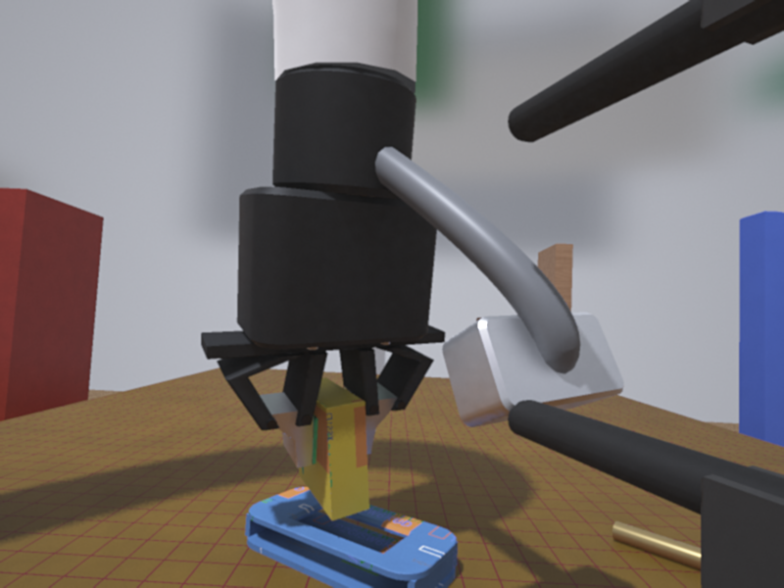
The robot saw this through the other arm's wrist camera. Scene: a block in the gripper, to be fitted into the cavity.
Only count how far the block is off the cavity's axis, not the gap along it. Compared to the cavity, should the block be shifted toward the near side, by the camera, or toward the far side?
Toward the near side, 8 mm.

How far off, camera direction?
8 mm too far from the camera.

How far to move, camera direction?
8 mm toward the camera.

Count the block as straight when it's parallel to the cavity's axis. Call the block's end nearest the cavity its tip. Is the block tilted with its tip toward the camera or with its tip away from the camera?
It's tilted 8.1° with its tip away from the camera.

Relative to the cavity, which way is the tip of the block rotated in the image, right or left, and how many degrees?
Right, 5.5 degrees

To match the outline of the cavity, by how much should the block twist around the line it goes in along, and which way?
Anticlockwise, 29.2°.

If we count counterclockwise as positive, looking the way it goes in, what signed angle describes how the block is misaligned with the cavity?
-29.2°

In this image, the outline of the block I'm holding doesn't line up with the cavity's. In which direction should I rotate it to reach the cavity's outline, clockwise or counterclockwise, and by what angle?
Counterclockwise, 29.2°.

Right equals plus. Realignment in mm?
10 mm

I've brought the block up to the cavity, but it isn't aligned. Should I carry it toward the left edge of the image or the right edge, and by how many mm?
The right edge, 10 mm

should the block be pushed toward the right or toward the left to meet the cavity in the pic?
toward the right
